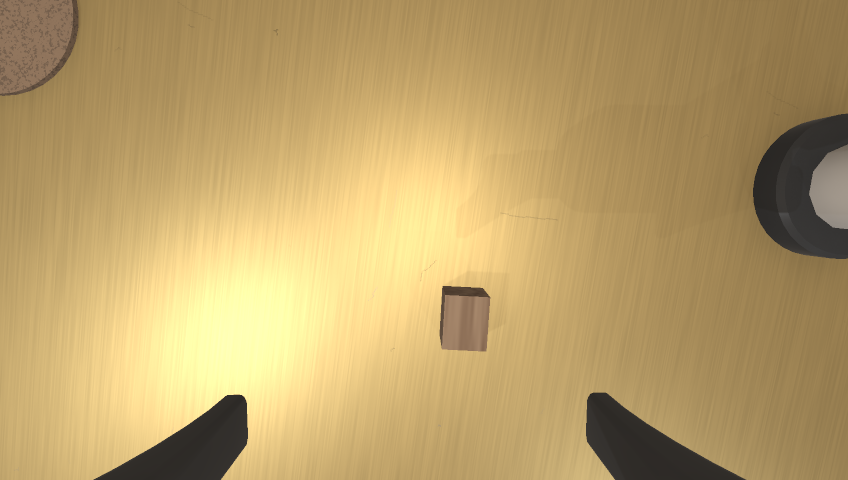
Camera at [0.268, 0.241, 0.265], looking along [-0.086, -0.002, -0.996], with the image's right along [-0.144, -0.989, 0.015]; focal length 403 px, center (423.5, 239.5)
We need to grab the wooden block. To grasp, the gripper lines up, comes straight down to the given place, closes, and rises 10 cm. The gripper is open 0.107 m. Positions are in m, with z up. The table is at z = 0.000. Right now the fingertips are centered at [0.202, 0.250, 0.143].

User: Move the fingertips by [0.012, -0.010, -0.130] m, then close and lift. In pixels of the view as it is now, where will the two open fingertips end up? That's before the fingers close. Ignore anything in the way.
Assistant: [346, 289] and [514, 289]

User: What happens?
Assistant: It slips out as the fingers close.

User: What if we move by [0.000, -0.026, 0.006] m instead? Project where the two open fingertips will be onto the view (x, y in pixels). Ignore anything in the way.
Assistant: [324, 417] and [677, 414]

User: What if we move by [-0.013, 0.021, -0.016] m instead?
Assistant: [213, 438] and [512, 435]

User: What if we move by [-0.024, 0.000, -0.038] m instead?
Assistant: [296, 425] and [554, 423]

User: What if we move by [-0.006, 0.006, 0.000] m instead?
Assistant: [231, 441] and [569, 439]

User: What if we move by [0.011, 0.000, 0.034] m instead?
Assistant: [174, 452] and [643, 448]

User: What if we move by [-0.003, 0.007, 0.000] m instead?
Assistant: [226, 430] and [565, 428]

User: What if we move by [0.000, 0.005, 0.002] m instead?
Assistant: [229, 425] and [574, 422]

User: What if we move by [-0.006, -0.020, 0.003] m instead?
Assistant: [311, 433] and [655, 431]
